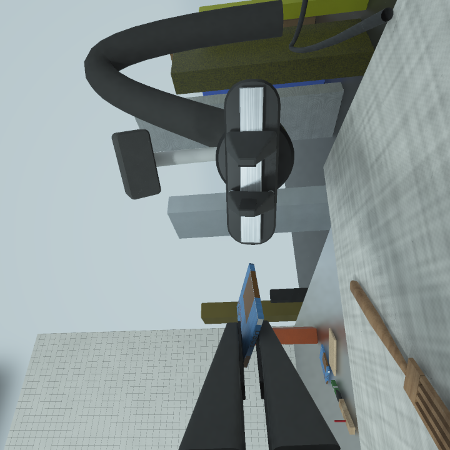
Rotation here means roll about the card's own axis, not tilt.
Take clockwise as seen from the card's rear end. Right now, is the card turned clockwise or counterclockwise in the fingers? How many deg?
Clockwise, 17°
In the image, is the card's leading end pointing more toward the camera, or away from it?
Away
